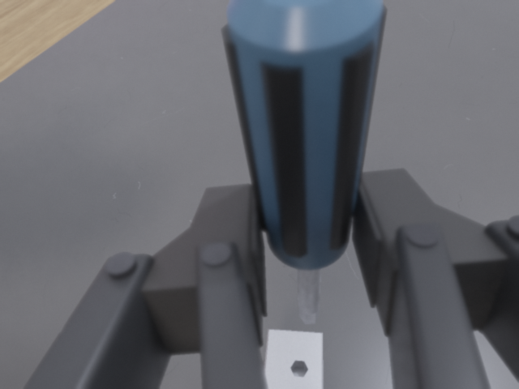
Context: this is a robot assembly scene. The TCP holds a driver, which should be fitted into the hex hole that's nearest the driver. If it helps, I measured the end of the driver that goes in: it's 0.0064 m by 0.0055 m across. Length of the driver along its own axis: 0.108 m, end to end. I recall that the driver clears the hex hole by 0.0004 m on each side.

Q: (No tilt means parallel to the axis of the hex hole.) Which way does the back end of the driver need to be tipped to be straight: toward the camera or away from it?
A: The back end needs to be tipped away from the camera.
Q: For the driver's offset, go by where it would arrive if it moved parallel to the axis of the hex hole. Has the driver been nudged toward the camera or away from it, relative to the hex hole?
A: Away from it
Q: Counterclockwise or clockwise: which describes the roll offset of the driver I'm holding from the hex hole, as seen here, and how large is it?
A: Counterclockwise, 8°.
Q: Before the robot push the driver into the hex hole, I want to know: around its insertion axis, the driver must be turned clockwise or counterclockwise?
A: Clockwise
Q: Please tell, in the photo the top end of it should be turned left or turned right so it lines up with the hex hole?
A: right
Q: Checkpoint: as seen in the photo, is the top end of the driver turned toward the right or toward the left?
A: left
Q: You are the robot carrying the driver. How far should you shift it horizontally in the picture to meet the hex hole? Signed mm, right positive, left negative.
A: -2.6 mm
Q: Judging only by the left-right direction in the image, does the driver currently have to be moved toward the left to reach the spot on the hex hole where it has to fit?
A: Yes
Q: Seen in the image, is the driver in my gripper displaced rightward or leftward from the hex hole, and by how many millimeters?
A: Rightward, 2.6 mm
